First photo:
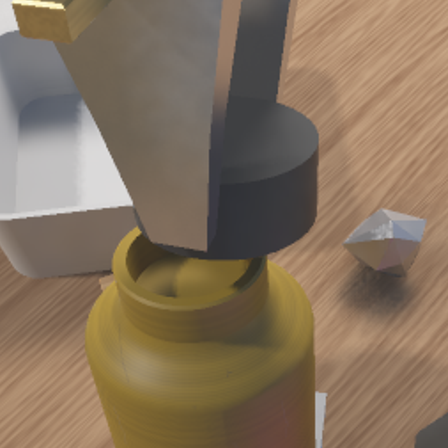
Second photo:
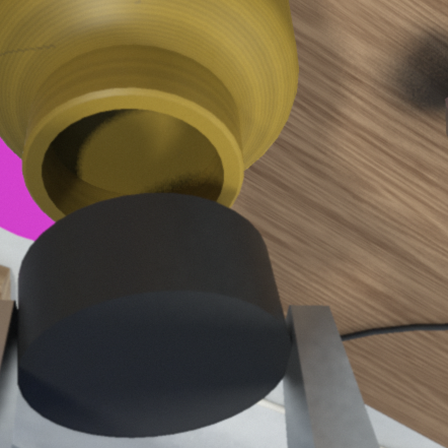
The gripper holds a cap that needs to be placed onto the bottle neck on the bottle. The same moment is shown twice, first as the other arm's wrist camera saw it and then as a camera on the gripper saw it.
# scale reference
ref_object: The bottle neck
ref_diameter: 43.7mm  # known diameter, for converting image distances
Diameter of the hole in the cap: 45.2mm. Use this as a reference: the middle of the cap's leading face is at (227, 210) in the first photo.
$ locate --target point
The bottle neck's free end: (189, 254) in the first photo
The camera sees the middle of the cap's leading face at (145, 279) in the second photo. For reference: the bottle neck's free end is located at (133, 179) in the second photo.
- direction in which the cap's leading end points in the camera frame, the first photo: [-0.03, 0.74, 0.67]
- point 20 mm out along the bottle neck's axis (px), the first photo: (180, 196)
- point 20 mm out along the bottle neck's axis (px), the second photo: (129, 258)
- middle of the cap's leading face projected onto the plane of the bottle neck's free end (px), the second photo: (146, 219)
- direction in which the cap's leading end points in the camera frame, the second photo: [-0.11, -0.76, 0.64]
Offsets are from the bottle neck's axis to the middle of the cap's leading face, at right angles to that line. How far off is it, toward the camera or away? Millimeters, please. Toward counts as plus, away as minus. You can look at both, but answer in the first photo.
+2.2 mm
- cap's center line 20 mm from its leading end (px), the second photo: (155, 367)
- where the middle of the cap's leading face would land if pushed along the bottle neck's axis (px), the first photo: (231, 254)
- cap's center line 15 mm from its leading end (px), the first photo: (223, 158)
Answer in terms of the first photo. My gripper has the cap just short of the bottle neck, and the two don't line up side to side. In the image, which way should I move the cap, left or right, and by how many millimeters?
Left, 11.8 mm
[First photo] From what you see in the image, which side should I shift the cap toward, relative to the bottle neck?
The left
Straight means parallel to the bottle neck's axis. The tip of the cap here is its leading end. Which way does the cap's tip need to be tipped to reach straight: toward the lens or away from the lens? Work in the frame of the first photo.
Away from the lens, by 6.2°.
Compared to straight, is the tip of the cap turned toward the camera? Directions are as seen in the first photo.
Yes
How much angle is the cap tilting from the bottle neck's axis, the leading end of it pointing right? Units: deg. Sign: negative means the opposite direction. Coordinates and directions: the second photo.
-6.7
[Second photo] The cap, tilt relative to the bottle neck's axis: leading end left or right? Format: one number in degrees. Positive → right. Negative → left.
-6.7
